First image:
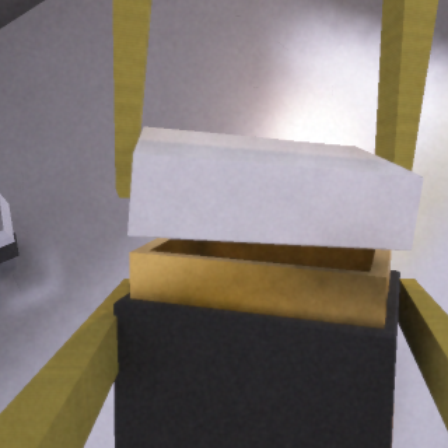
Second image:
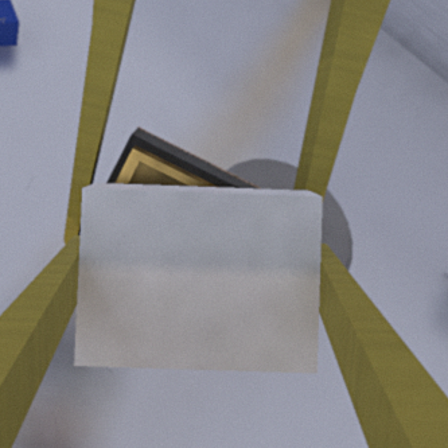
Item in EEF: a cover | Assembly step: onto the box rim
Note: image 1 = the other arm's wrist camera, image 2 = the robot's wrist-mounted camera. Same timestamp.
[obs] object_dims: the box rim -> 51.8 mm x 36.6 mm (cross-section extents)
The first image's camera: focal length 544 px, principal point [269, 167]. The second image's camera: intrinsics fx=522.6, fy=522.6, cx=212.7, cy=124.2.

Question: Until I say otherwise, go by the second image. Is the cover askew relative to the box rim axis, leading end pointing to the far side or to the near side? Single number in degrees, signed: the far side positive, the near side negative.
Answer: 5.2
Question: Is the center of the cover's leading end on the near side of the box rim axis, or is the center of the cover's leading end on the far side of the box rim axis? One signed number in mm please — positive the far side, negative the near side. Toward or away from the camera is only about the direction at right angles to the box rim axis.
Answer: 2.3
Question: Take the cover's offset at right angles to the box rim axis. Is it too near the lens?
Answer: No
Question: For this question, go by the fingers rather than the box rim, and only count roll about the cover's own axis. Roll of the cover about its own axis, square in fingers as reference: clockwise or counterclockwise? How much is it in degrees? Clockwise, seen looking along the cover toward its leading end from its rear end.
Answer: 0.0 degrees
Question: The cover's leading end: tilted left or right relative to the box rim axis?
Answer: Right
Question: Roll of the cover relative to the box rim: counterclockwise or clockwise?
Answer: Counterclockwise
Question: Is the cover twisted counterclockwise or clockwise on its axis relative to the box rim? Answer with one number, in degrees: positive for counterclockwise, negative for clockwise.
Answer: 24.8
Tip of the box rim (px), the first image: [273, 241]
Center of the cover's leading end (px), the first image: [259, 215]
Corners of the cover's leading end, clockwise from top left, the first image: [139, 186], [347, 201], [411, 251], [127, 236]
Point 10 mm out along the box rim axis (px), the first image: [274, 198]
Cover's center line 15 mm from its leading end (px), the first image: [267, 150]
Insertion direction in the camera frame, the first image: [-0.02, 0.99, 0.11]
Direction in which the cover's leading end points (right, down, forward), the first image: [-0.11, 0.98, 0.17]
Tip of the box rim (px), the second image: [188, 251]
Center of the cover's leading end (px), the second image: [200, 264]
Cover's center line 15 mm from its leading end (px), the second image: [199, 280]
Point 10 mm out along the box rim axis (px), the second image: [189, 263]
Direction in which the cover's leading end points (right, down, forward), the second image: [-0.02, 0.03, 1.00]
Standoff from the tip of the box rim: 5.8 mm
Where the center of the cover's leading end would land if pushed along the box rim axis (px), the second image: [198, 258]
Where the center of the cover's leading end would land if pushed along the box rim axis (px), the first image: [259, 240]
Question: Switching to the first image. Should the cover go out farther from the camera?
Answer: No
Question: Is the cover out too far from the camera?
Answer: Yes
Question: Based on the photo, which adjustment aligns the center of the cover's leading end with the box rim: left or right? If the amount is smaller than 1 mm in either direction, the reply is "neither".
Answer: Right
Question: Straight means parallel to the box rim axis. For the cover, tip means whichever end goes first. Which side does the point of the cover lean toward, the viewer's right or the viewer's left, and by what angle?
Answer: The viewer's left, 5.1°
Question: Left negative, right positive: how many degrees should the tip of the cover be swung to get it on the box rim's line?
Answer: 5.1°
